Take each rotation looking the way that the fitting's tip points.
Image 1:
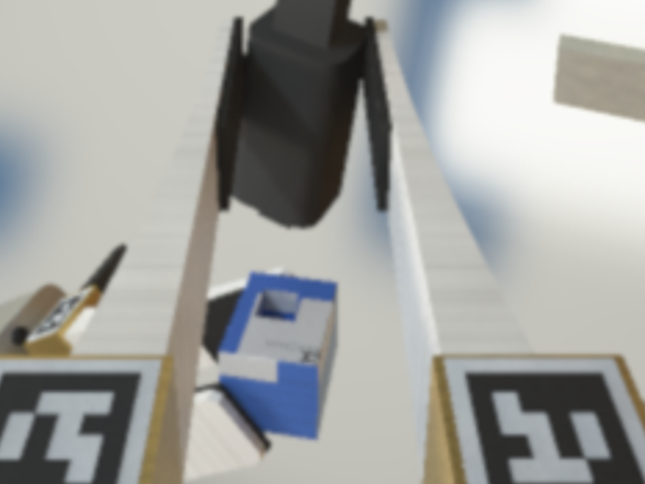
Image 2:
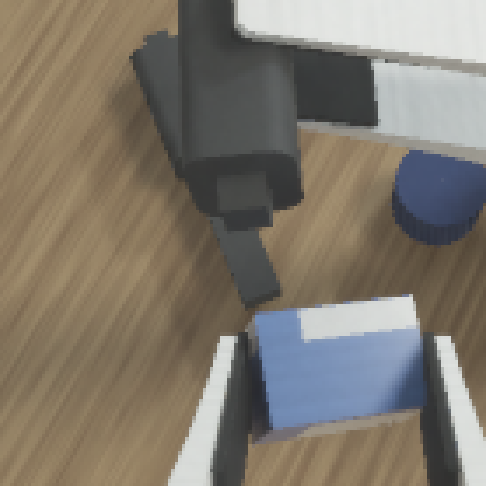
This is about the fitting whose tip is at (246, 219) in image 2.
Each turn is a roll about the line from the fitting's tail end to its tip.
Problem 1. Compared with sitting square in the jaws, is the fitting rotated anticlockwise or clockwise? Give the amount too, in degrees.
27.4° clockwise
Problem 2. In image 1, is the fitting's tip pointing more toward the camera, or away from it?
away
